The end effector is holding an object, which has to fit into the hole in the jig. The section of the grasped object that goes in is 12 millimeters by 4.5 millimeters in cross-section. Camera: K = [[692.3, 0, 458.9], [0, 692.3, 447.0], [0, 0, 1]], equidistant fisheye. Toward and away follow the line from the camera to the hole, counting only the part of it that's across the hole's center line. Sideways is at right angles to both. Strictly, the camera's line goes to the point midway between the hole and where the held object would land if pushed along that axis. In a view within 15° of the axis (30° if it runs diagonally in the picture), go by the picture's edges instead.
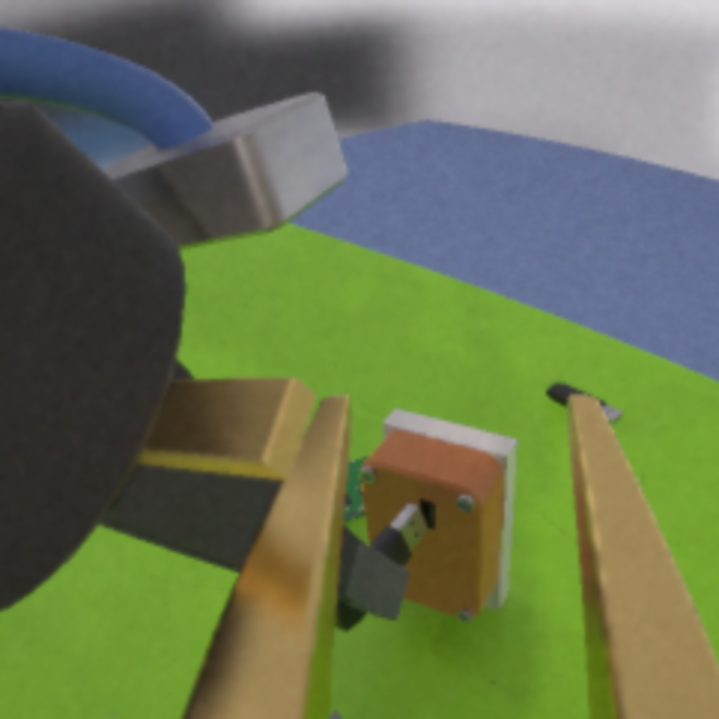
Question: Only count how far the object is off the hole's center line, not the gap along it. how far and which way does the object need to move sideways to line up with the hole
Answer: 2.2 mm right
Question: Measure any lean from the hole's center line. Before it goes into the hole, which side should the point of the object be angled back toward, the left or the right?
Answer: It should be angled back toward the left.
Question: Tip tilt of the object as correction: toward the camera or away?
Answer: As correction, the tip should be tilted 12° away from the camera.
